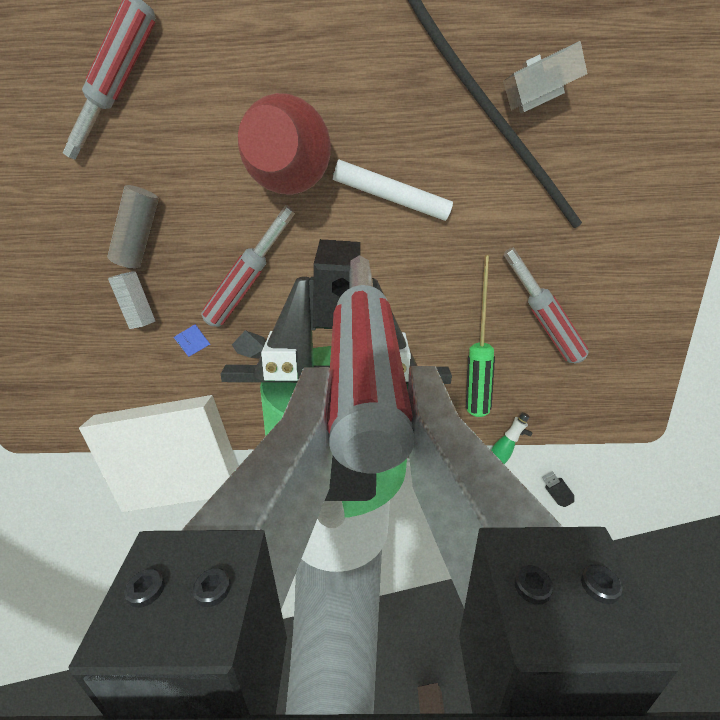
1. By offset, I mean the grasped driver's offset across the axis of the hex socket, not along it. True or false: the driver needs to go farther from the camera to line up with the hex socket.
True

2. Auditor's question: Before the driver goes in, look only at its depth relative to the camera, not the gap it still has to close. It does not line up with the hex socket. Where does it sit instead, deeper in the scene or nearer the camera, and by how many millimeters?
Nearer the camera, 10.9 mm

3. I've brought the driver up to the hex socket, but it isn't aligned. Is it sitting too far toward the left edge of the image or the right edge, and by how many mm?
The right edge, 7.7 mm

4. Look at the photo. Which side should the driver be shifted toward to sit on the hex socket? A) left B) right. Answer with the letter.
A

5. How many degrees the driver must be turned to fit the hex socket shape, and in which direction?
5.3° clockwise

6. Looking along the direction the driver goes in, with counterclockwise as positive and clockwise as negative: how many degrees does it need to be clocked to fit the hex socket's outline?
-5.3°
